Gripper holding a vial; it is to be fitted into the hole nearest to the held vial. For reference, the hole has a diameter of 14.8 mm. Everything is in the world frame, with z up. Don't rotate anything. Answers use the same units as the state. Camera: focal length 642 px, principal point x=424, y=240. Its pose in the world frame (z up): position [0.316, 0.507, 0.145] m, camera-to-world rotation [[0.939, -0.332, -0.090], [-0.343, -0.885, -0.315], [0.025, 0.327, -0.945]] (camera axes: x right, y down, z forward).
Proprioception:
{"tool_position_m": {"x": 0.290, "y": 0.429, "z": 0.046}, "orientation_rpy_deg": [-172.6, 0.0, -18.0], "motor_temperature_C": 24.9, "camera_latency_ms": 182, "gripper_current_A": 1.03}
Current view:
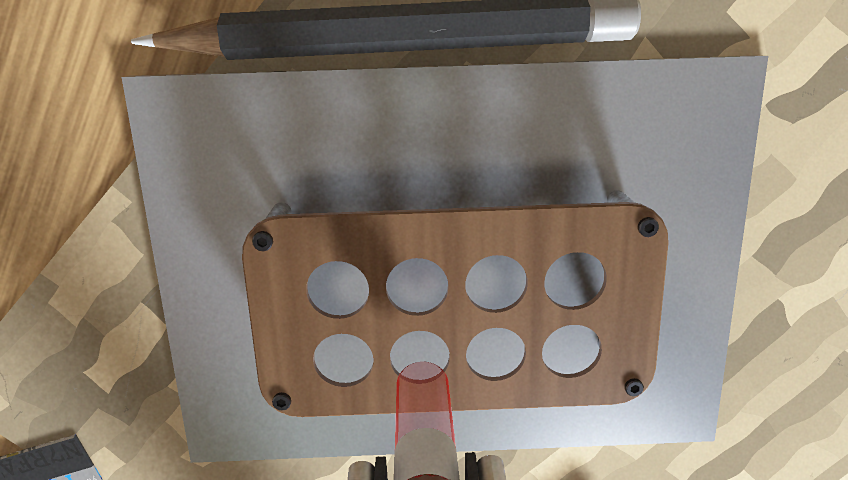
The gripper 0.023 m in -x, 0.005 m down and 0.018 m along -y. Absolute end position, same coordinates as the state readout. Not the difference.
{"x": 0.267, "y": 0.411, "z": 0.041}

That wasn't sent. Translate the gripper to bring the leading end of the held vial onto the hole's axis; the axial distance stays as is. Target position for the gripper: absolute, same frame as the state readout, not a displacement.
{"x": 0.290, "y": 0.430, "z": 0.046}

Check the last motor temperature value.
24.9 C
